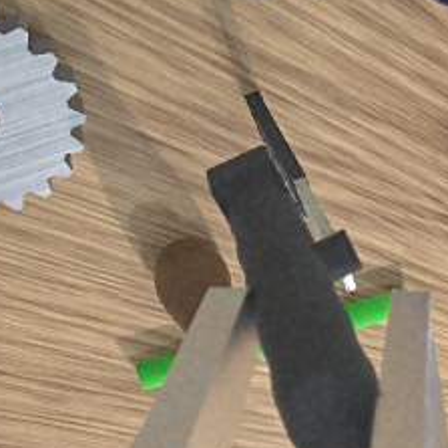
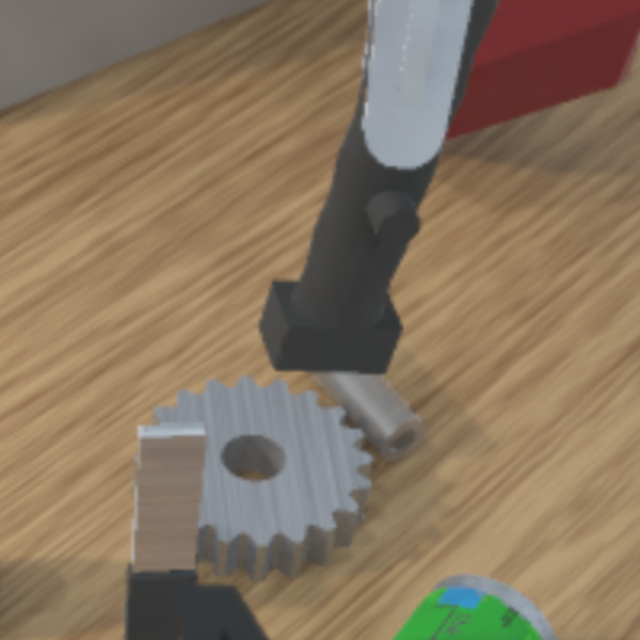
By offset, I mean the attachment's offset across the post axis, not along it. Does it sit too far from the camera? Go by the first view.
No.
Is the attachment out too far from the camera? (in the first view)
No
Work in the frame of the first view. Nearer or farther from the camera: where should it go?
farther
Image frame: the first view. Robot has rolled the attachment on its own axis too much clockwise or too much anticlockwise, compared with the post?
anticlockwise
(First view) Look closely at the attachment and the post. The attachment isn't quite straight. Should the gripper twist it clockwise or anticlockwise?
clockwise
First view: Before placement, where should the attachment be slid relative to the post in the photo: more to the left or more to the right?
It should be slid more to the right.
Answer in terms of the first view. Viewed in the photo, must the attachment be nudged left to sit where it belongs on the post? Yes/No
No
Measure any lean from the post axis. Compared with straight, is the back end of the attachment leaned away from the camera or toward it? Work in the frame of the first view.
Toward the camera
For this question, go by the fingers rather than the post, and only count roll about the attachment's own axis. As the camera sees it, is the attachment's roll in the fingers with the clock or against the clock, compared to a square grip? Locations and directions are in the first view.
against the clock
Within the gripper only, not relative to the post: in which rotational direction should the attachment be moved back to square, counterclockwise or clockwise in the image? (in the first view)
Clockwise
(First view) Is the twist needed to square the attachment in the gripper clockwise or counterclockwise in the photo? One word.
clockwise
